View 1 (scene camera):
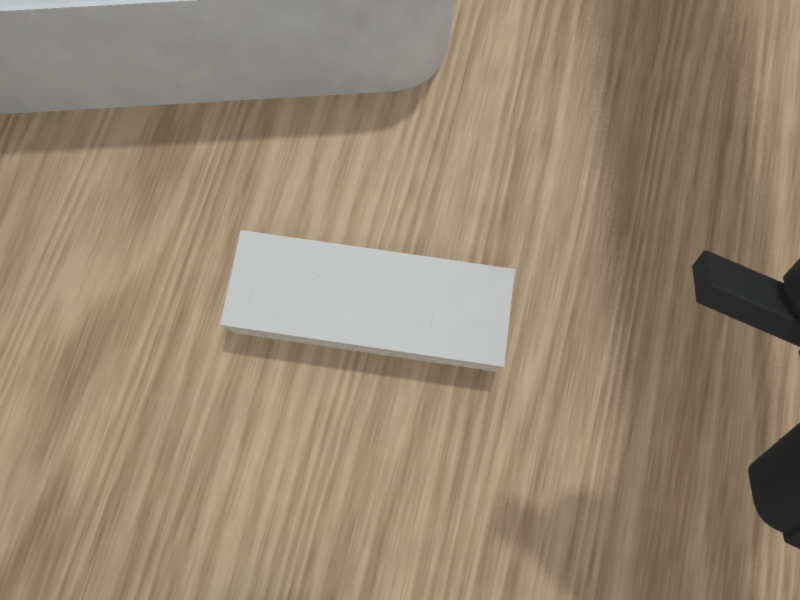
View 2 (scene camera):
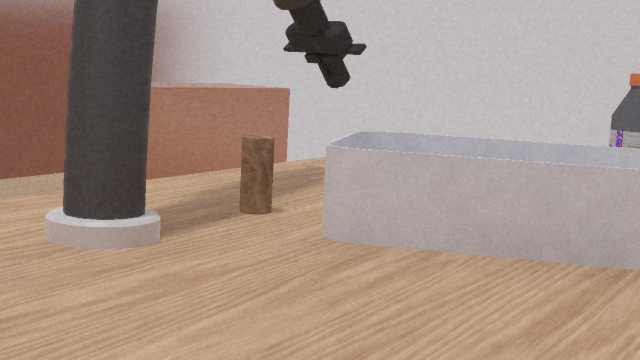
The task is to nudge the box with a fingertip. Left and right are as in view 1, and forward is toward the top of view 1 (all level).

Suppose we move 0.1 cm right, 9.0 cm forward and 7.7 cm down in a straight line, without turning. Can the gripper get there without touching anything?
Yes
